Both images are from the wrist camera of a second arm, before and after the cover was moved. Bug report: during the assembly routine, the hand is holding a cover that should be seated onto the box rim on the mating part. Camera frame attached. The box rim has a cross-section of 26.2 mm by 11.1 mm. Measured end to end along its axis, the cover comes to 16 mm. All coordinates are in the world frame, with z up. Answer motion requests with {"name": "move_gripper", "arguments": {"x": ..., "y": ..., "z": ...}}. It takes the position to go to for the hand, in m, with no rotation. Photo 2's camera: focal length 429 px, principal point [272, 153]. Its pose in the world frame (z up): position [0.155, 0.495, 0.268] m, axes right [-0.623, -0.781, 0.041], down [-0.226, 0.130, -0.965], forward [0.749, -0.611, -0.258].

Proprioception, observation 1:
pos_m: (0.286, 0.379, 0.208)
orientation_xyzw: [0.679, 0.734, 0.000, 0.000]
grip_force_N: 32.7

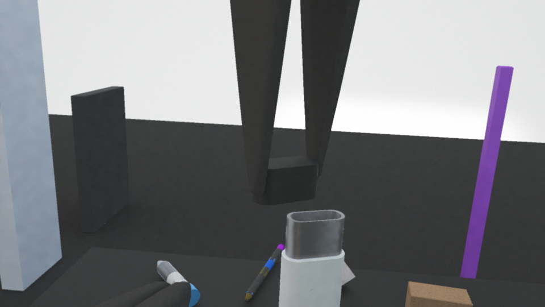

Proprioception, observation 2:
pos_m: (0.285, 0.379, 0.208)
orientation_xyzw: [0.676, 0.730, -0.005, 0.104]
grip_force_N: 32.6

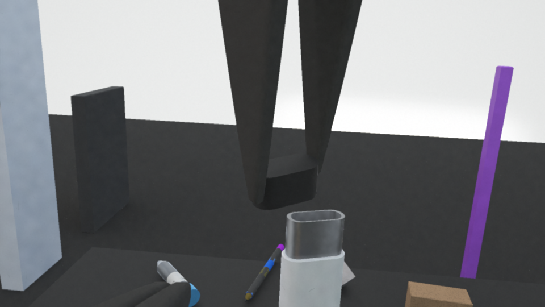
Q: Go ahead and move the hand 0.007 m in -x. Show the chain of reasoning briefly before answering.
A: Now at (0.285, 0.379, 0.208)
Move by (-0.007, 0.000, 0.000)
x: 0.285 - 0.007 = 0.278
y: 0.379 + 0.000 = 0.379
z: 0.208 + 0.000 = 0.208
=> {"name": "move_gripper", "arguments": {"x": 0.278, "y": 0.379, "z": 0.208}}
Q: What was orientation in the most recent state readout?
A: [0.676, 0.730, -0.005, 0.104]
